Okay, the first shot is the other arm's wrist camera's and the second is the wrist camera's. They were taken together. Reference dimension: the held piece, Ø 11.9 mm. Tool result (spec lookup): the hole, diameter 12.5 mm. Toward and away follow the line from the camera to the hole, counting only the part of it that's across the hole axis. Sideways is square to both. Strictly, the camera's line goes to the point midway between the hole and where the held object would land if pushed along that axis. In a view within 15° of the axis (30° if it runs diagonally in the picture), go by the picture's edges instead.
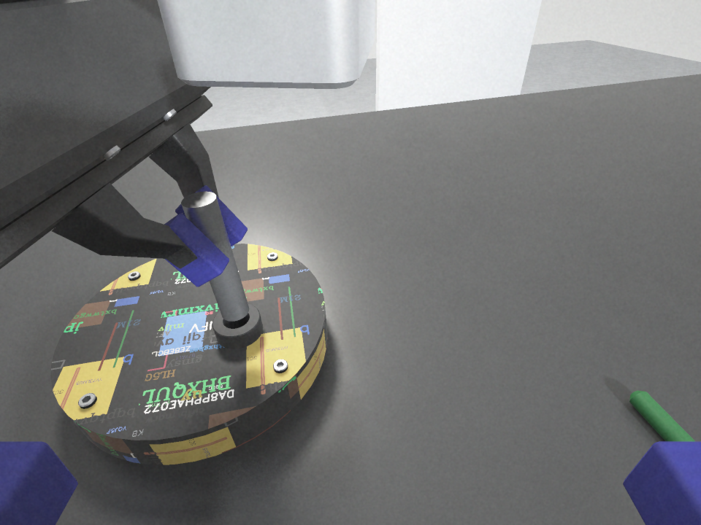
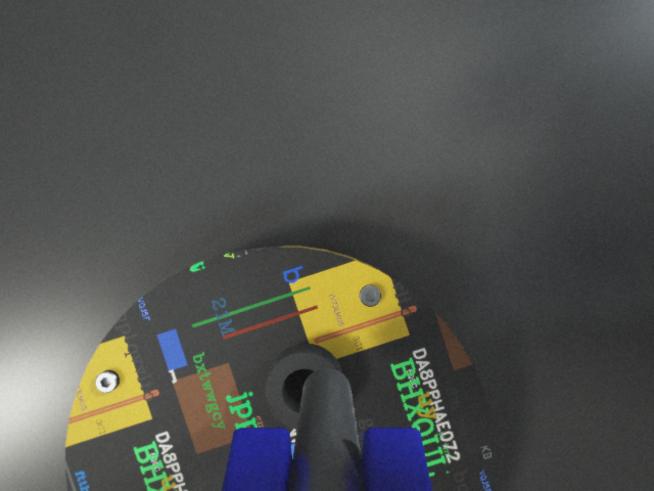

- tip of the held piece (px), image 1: (235, 311)
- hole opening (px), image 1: (236, 318)
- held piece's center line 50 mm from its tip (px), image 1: (203, 212)
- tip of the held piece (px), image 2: (327, 391)
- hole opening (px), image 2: (304, 391)
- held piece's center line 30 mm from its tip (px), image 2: (327, 465)
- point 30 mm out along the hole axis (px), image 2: (295, 449)
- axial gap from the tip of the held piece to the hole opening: 12 mm
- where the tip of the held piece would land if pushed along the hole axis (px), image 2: (327, 375)
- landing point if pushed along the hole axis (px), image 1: (240, 329)
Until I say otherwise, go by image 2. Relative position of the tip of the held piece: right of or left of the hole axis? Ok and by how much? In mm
right, 6 mm
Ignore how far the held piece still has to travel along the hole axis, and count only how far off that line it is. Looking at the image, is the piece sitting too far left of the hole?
No
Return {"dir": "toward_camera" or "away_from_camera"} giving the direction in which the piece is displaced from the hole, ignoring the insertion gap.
{"dir": "toward_camera"}
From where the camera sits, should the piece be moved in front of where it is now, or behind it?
behind
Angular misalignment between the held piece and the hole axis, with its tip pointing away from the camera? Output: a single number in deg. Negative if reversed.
-1
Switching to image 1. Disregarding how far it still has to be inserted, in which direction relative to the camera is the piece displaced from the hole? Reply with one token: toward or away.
toward
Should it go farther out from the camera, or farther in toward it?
Farther out from the camera, 8 mm.
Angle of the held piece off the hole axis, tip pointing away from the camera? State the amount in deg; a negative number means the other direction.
-1
